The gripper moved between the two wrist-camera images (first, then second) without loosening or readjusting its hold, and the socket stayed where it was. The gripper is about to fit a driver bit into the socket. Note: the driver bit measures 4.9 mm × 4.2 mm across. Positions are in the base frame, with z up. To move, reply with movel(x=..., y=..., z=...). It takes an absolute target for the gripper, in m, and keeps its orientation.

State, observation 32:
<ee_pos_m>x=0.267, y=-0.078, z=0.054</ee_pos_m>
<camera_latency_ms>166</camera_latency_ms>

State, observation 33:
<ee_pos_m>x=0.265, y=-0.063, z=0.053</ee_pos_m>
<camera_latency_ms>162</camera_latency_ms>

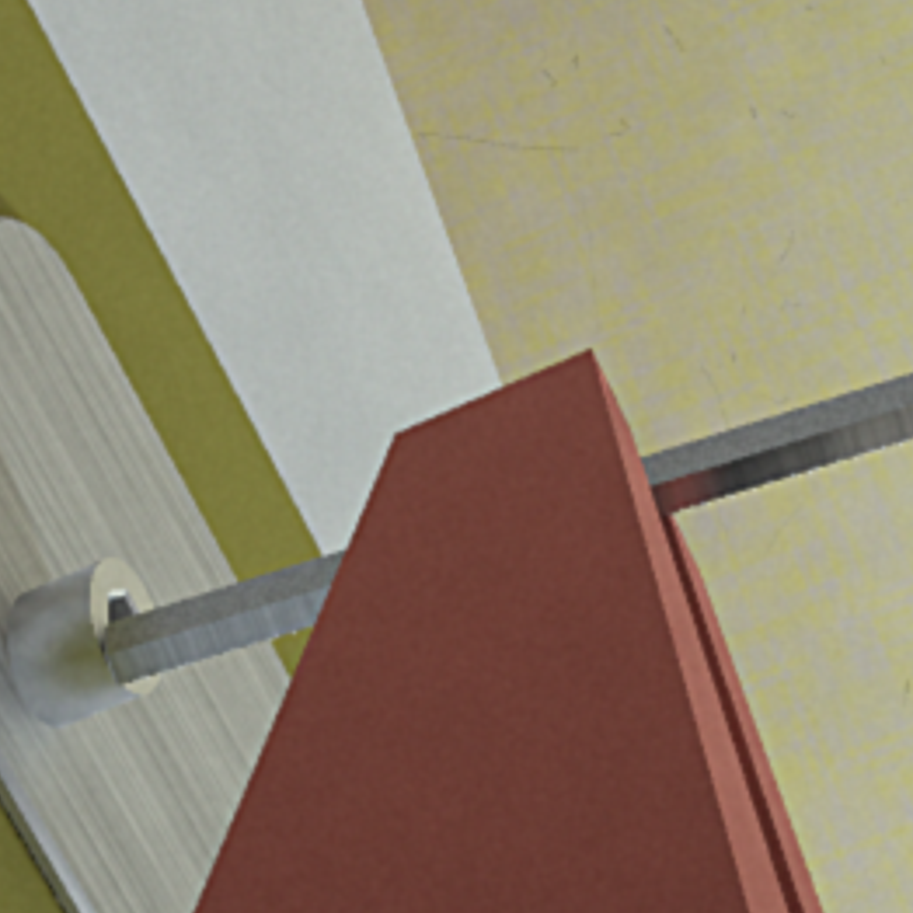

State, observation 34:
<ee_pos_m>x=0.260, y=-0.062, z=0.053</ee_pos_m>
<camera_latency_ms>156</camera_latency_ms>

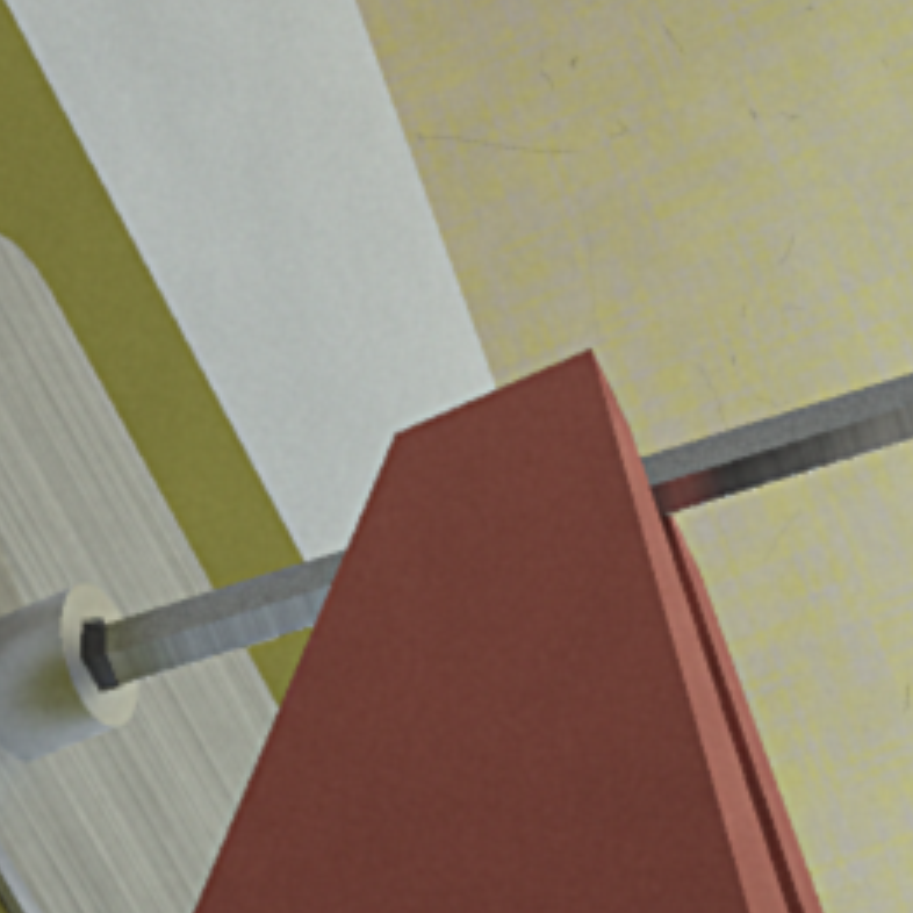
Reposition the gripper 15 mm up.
movel(x=0.260, y=-0.062, z=0.068)

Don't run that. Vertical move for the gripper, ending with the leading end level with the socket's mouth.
movel(x=0.260, y=-0.062, z=0.053)
